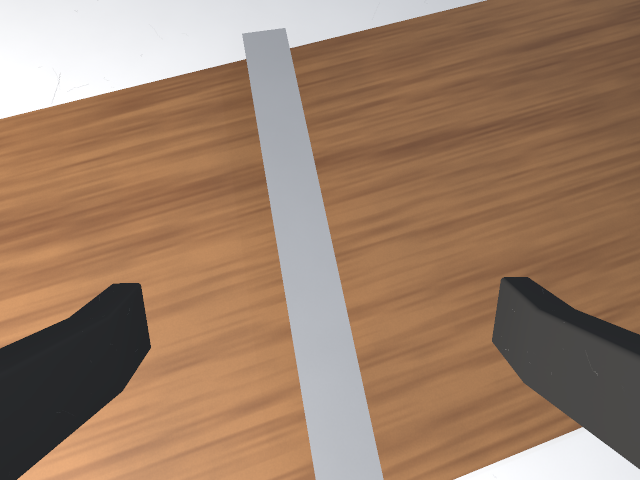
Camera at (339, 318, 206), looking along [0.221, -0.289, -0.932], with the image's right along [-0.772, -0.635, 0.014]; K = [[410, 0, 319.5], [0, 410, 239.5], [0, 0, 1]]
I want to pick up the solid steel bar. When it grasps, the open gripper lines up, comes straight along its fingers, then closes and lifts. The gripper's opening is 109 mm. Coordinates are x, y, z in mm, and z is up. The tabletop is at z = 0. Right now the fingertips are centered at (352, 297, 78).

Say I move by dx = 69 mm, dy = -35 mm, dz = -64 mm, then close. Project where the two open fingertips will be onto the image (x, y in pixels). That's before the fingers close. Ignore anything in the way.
(153, 203) and (364, 200)

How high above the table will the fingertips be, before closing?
14 mm

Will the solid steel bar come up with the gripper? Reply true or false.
true

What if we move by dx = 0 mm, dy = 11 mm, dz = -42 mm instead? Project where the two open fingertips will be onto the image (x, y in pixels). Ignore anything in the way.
(166, 357) and (439, 352)

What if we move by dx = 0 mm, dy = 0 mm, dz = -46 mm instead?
(188, 337) and (450, 333)

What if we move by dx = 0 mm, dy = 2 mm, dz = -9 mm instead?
(151, 326) and (482, 320)

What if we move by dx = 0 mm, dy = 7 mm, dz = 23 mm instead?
(90, 321) and (518, 314)

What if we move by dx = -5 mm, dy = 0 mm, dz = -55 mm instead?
(202, 347) and (452, 343)

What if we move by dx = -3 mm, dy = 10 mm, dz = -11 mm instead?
(140, 352) and (473, 346)
